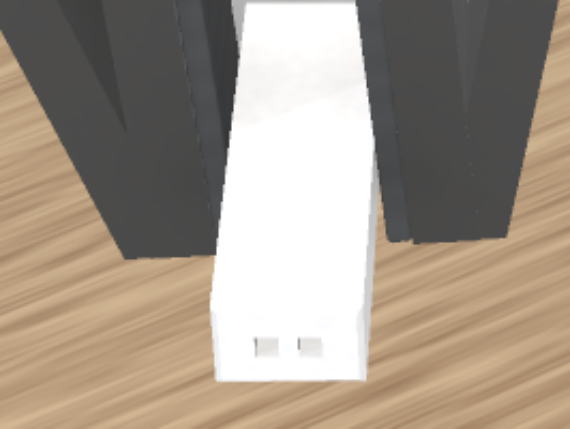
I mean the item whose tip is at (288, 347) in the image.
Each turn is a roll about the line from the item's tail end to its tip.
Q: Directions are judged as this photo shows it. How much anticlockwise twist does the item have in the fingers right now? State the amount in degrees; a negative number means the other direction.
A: -4
